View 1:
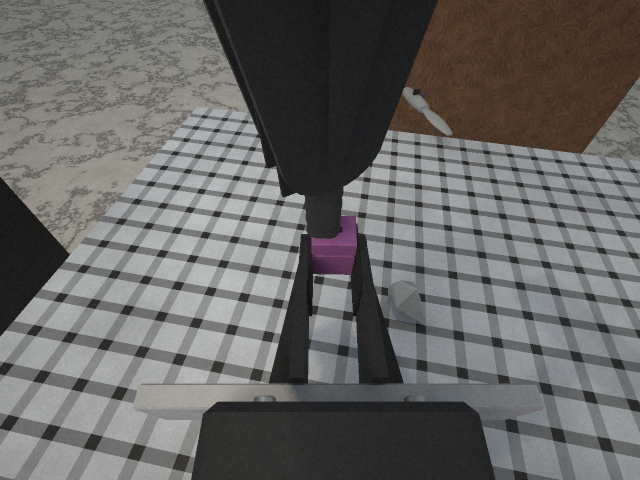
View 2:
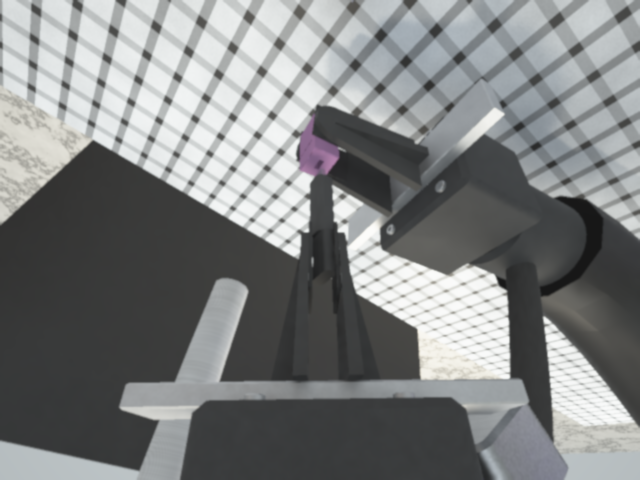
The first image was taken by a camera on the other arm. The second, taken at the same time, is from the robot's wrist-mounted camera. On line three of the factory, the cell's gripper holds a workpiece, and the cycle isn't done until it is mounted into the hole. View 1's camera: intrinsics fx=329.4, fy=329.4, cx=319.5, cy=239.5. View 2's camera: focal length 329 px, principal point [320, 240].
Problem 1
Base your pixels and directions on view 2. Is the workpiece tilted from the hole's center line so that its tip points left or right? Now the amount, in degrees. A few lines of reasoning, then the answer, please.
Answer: Tip at [320, 172]
50 mm back along its center line: [323, 277]
If it were straight, that would be at [323, 277]
The difference has a component of 0.0 px left
At about 2.96 px/mm, that's 0.0 / 2.96 = 0.0 mm
Its tail end leans asin(0.0 / 50) = 0° that way
Answer: 0°
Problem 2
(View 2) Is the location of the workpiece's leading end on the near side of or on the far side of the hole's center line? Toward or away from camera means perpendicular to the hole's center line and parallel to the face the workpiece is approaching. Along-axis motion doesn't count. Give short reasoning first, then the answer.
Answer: View 2: tip at [320, 172], hole at [318, 164]
View 1: tip at [323, 236], hole at [334, 229]
Let g be the gap along the axis, d the offset away from view 2's camera, and s the offset to the right in view 2
s ≈ 0.7 mm
In view 2 it looks 3.3 mm out along the axis: 0.68 g + 0.74 d = 3.3
In view 1 it looks -2.4 mm out along the axis: 0.52 g - 0.46 d - 0.72 s = -2.4
Solving: g = 0.2 mm, d = 4.3 mm
Answer: far side
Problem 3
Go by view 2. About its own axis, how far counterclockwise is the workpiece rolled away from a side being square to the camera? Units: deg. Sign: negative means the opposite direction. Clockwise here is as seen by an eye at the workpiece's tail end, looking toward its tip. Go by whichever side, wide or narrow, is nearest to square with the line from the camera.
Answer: -30
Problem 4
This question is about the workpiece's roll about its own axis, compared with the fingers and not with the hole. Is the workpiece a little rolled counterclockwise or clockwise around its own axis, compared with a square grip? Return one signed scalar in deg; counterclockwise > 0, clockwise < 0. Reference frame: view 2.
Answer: -28
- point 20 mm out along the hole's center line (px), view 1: [336, 190]
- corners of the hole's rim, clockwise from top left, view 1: [325, 226], [342, 226], [342, 232], [325, 232]
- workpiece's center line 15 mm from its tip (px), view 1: [323, 209]
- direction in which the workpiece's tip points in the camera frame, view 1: [0.00, 0.49, 0.87]
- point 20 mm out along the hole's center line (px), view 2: [319, 201]
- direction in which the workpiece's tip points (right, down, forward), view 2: [-0.02, -0.82, 0.57]
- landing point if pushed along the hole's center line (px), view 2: [320, 172]
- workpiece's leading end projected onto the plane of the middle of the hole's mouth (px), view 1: [323, 236]
